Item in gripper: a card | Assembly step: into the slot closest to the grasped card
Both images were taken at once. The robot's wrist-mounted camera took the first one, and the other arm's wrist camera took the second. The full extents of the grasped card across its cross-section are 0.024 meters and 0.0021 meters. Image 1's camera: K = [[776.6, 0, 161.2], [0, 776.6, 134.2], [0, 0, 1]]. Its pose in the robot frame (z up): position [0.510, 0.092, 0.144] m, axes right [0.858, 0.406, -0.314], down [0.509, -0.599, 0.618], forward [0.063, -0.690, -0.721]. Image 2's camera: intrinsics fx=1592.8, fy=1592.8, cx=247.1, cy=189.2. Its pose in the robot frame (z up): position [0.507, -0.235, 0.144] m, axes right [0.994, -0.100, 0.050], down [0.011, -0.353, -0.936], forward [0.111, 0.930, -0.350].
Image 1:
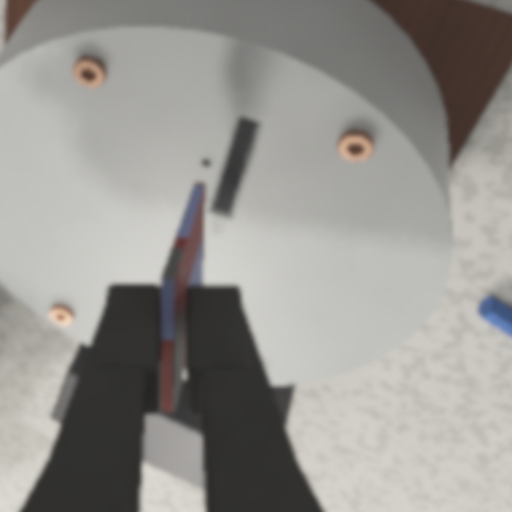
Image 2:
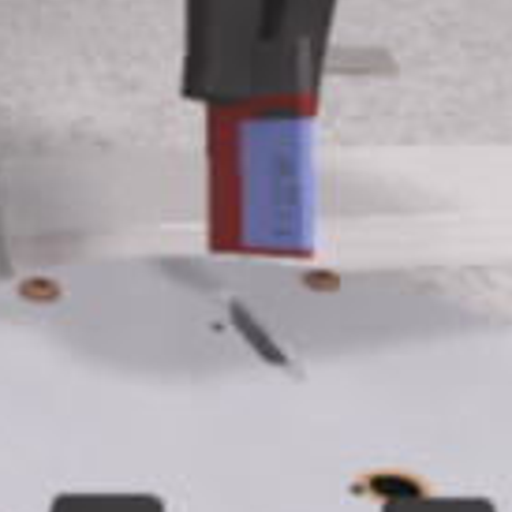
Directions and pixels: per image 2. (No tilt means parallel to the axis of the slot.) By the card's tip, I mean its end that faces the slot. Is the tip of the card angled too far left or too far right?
Too far right
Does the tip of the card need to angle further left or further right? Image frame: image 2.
Further left
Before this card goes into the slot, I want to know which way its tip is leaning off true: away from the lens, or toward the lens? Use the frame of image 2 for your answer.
Toward the lens
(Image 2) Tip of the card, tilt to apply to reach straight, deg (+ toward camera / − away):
-17°
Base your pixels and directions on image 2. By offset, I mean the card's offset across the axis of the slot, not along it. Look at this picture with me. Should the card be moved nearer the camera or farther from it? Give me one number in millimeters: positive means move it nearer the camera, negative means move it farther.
-6.5 mm
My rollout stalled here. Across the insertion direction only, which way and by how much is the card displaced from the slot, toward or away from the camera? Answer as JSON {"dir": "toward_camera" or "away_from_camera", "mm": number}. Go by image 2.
{"dir": "toward_camera", "mm": 6.5}
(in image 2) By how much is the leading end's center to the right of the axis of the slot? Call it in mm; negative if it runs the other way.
-0.1
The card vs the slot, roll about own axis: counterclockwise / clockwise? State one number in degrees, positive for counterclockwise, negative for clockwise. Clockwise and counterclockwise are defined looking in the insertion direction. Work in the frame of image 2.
13
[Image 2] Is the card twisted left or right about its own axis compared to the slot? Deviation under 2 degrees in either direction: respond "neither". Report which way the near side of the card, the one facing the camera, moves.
right
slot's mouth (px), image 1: (234, 170)
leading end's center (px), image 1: (199, 240)
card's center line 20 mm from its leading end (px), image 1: (181, 301)
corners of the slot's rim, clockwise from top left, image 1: (238, 118), (260, 124), (229, 216), (211, 211)
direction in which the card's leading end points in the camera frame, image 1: [0.19, -0.37, 0.91]
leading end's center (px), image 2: (259, 255)
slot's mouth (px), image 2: (250, 326)
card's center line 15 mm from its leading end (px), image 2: (257, 156)
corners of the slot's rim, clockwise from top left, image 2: (209, 293), (232, 293), (294, 361), (270, 362)
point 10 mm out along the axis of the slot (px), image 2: (258, 267)
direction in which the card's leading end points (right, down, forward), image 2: [0.02, 1.00, 0.02]
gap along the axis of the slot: 14.4 mm
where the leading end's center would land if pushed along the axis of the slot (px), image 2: (247, 342)
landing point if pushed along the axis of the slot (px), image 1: (213, 186)
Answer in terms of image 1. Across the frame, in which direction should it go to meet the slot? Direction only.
right
